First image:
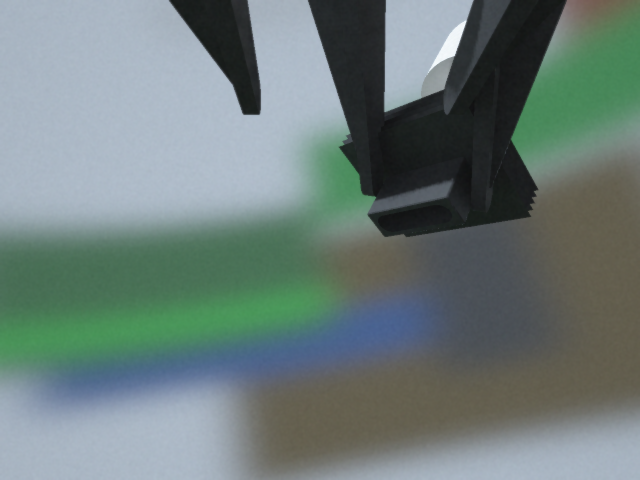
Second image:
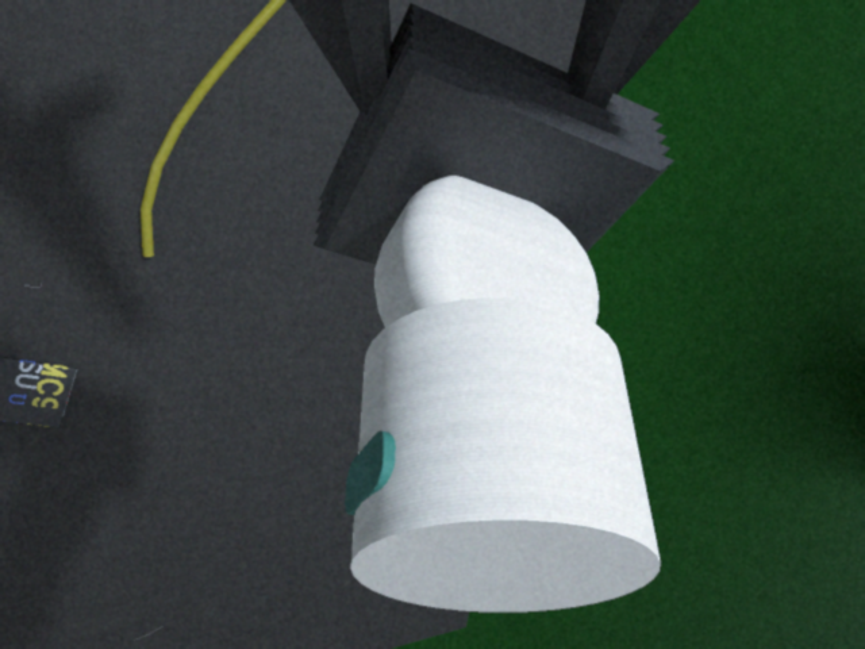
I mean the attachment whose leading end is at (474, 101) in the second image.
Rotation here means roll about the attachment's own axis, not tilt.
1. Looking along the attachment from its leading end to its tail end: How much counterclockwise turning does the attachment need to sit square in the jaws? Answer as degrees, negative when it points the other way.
-25.1

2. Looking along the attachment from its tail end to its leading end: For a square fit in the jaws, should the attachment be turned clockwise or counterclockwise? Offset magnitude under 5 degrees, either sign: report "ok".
Counterclockwise
